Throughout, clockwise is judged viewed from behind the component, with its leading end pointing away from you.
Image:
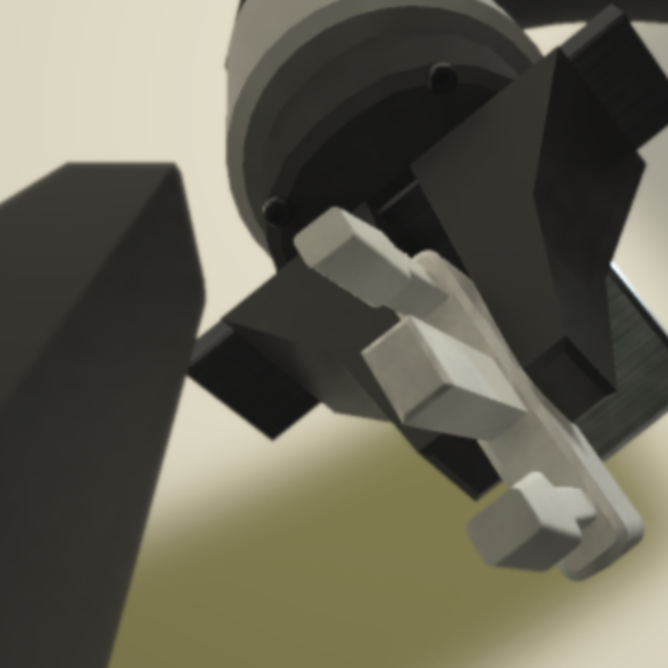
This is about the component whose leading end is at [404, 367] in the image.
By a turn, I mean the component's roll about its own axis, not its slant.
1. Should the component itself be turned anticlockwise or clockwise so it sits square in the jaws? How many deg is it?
0.7 deg anticlockwise
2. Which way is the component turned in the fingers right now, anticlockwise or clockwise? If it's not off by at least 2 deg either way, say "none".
none
